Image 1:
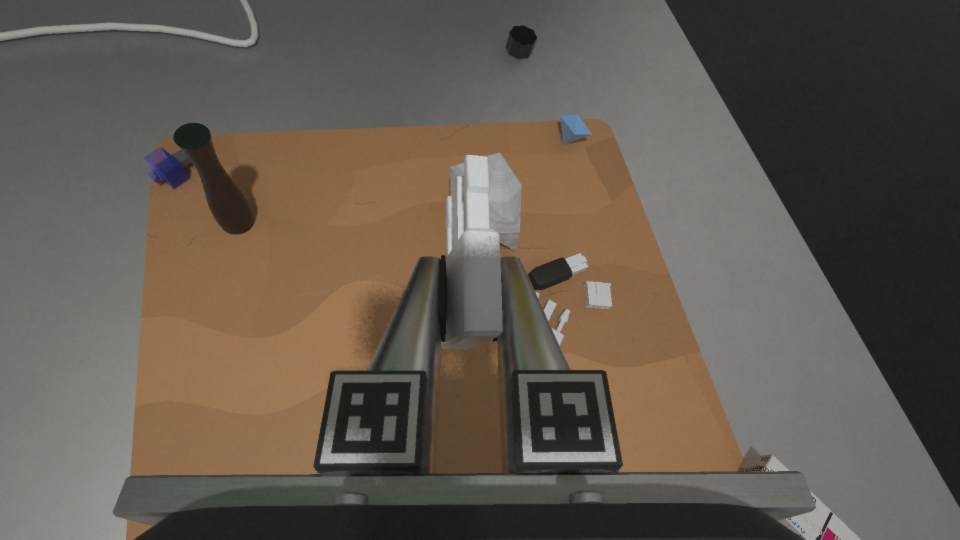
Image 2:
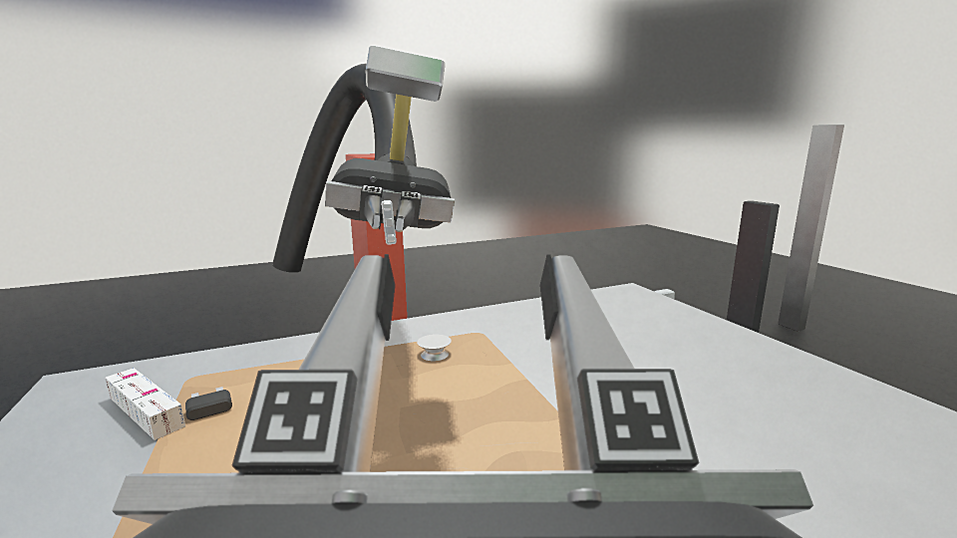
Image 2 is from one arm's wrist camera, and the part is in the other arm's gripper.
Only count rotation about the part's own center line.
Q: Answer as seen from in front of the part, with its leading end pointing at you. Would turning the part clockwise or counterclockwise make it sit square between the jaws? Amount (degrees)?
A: clockwise, 13°
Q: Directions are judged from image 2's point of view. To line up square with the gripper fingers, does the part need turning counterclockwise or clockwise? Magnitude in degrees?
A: clockwise, 13°
